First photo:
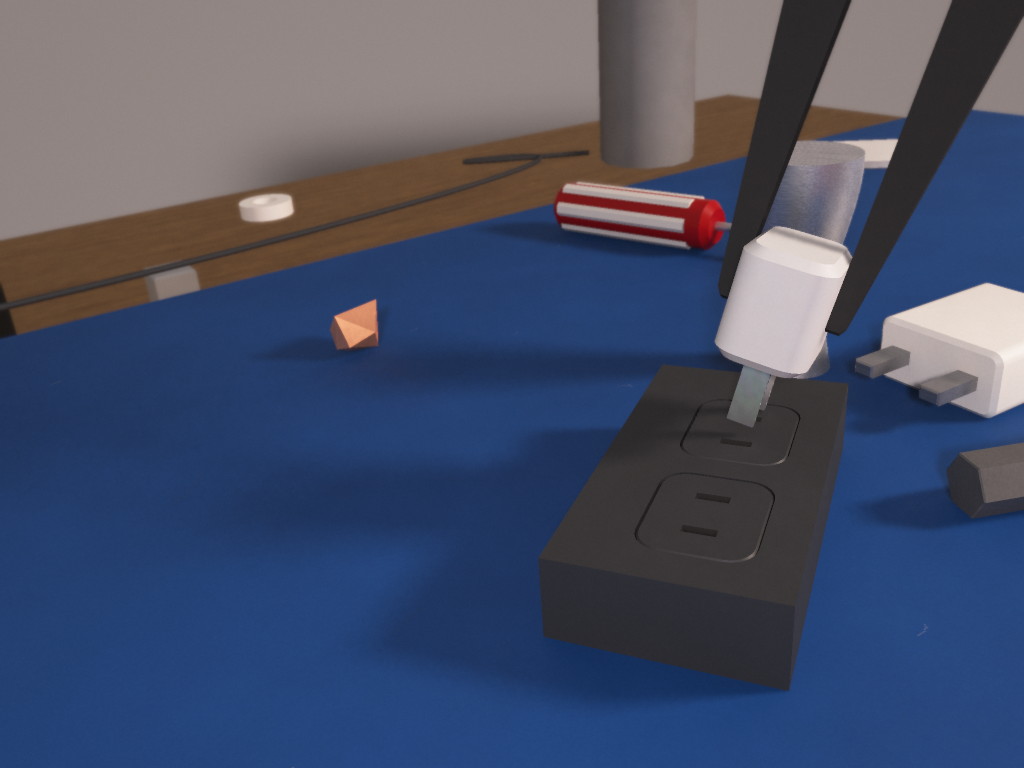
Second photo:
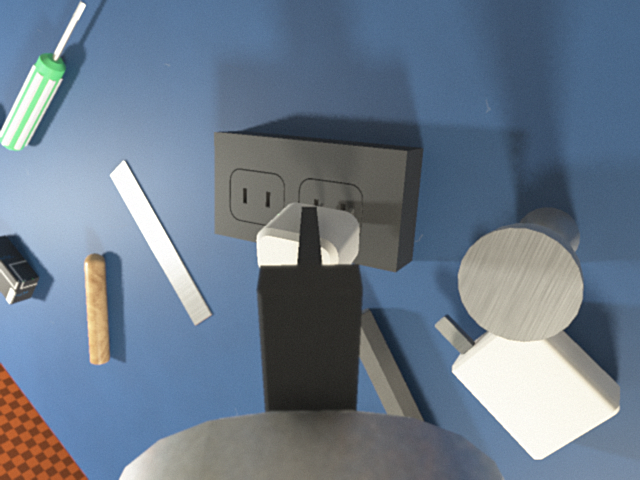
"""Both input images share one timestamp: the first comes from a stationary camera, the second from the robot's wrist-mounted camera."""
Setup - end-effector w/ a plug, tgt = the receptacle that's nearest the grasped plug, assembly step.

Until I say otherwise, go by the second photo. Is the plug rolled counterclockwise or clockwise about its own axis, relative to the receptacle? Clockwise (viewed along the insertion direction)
clockwise
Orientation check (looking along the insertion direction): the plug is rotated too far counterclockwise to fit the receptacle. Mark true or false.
False
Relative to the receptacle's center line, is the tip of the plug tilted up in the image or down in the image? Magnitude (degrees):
15° up
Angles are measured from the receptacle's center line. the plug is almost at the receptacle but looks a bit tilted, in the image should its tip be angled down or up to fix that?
its tip should be angled down.
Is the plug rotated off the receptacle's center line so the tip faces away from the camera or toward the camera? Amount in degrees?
0°
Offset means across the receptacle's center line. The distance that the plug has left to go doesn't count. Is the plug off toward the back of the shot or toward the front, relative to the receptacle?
Toward the front
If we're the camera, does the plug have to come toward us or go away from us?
away from us
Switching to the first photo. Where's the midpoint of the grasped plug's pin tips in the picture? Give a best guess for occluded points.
[745, 414]
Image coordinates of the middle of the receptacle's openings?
[741, 430]
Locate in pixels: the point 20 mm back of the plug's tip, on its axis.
[771, 338]
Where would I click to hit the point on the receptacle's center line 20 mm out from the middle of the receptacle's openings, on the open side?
[744, 352]
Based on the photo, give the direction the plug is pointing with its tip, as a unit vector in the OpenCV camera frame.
[-0.20, 0.89, 0.40]
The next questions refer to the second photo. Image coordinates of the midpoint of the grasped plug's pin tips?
[337, 212]
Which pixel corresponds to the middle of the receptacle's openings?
[329, 209]
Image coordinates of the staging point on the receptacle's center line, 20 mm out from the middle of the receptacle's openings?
[304, 218]
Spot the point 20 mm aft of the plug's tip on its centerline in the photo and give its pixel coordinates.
[319, 233]
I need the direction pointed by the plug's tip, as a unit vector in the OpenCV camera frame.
[0.38, -0.45, 0.81]
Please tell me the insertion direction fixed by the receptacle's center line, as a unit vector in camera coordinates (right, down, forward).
[0.49, -0.21, 0.85]
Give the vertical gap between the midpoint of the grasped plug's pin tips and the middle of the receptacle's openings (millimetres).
1.7
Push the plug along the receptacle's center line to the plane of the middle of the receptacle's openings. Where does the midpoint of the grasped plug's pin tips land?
[339, 211]
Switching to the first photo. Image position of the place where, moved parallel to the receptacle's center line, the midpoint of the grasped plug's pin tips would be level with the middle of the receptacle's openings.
[745, 420]
